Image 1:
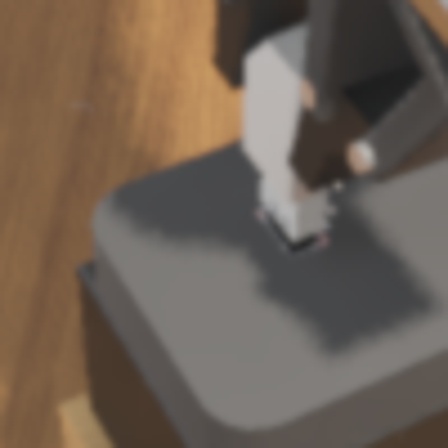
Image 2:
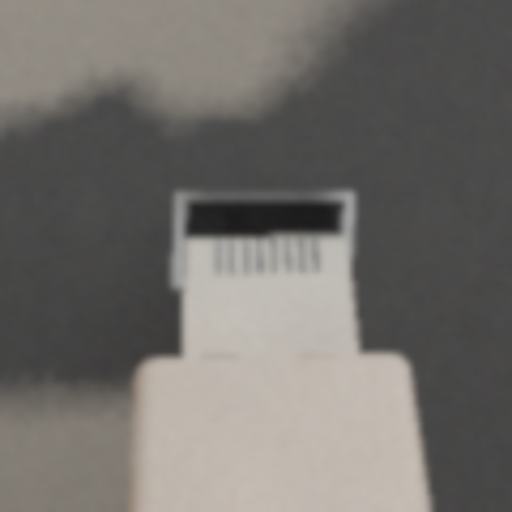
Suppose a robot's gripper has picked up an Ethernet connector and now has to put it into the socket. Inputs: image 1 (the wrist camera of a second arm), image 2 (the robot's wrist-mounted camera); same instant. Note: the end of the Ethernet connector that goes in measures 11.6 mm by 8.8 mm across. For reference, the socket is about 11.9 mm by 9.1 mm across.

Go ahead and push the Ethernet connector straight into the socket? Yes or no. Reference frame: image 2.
No. Turn the Ethernet connector 2° clockwise, as seen from its tail end. Then push it straight in.
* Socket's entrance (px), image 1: (292, 226)
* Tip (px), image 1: (292, 214)
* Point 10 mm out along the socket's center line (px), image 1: (294, 192)
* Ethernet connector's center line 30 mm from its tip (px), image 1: (300, 107)
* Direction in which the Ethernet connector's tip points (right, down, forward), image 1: [-0.04, 0.63, 0.78]
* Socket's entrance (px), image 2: (263, 240)
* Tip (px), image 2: (265, 274)
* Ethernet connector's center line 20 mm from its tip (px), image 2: (274, 502)
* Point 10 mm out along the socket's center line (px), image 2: (270, 338)
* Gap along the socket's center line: 3.6 mm
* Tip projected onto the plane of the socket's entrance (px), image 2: (263, 239)
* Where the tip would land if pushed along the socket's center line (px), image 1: (292, 226)
